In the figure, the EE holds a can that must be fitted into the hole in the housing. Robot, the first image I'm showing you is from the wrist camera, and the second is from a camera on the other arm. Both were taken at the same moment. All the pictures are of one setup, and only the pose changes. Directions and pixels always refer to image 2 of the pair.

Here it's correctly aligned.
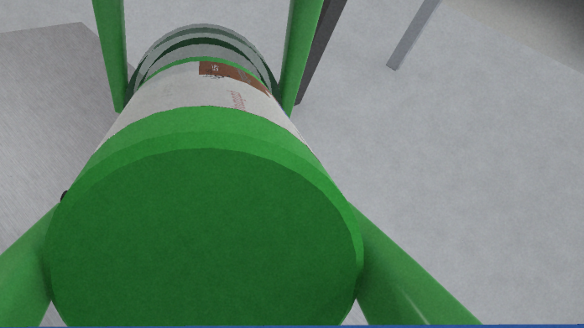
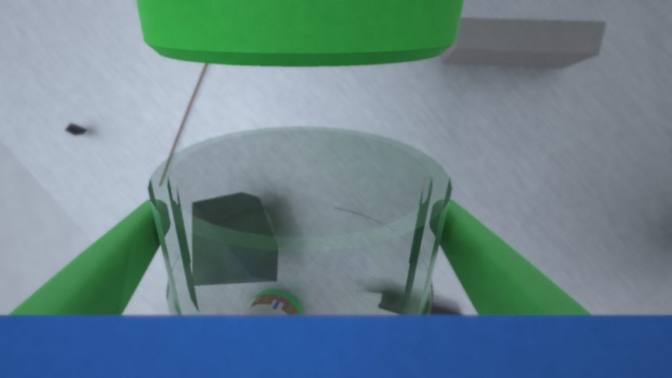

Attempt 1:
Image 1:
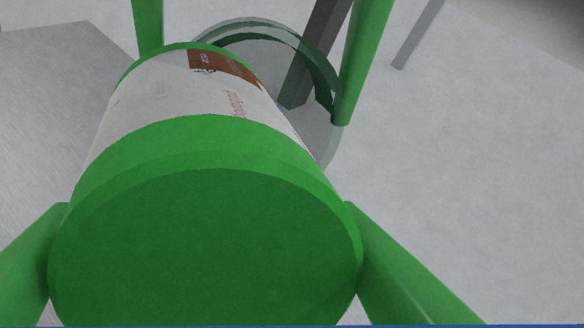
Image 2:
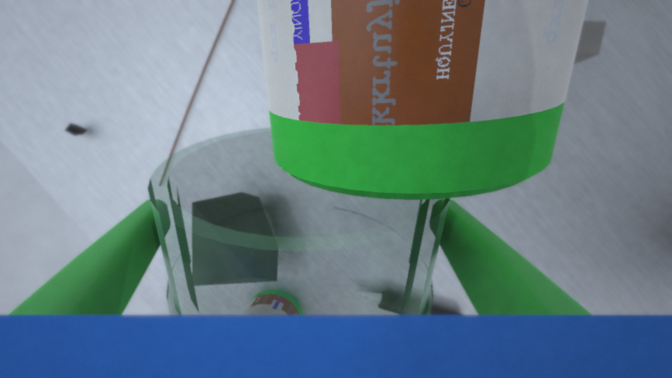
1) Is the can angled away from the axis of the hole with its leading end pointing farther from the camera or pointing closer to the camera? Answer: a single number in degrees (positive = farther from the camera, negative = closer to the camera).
-4
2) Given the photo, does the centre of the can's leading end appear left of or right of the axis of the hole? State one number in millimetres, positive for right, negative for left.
23.9
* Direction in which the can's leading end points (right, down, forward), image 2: [0.07, 0.91, 0.41]

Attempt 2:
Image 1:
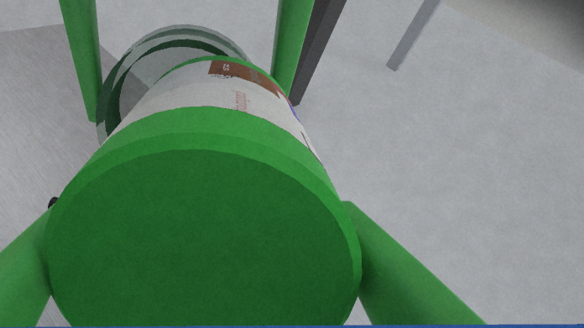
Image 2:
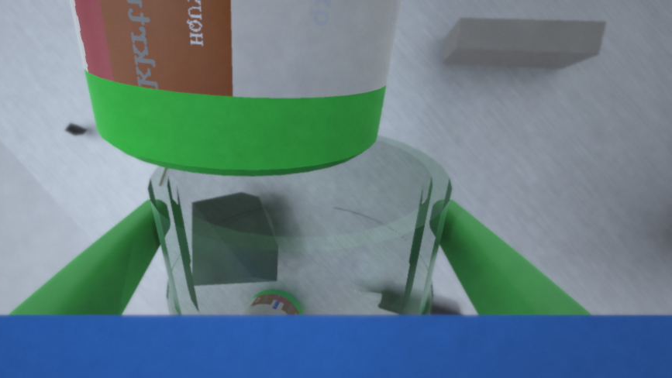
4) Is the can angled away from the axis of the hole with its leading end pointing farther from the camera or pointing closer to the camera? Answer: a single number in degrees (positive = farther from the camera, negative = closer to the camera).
0
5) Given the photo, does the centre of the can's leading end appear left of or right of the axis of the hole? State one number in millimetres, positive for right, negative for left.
-12.8
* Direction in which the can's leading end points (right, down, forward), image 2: [-0.07, 0.87, 0.48]
